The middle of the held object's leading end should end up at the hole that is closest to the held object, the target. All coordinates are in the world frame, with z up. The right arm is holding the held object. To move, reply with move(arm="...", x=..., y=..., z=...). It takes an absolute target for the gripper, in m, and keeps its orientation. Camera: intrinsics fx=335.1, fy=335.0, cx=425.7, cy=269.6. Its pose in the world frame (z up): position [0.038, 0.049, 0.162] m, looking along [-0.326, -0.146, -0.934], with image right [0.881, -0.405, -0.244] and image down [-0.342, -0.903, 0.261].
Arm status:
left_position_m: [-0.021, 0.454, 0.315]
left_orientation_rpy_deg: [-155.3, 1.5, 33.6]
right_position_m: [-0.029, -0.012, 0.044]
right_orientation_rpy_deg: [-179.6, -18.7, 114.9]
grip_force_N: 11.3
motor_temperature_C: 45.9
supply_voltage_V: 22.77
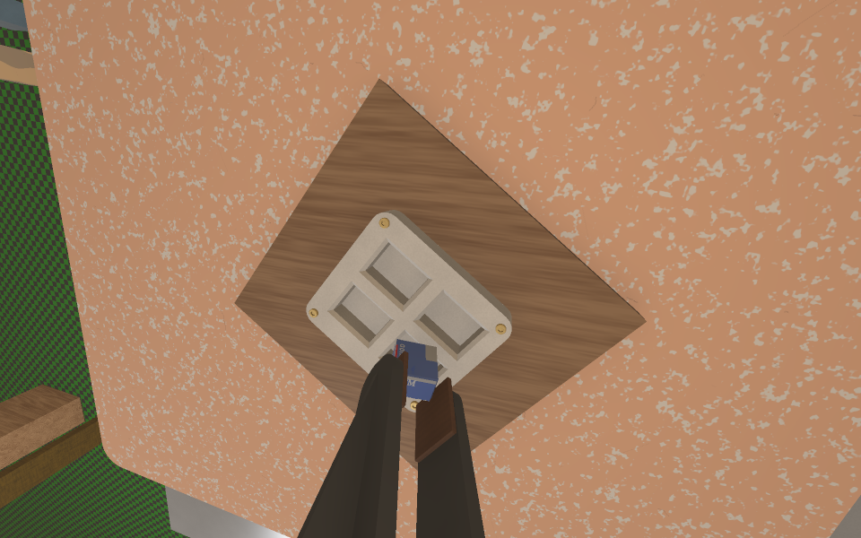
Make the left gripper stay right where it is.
move(arm="left", x=-0.021, y=0.454, z=0.315)

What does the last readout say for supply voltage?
22.77 V

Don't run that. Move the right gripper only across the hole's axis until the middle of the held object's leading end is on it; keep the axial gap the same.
move(arm="right", x=-0.035, y=-0.019, z=0.044)
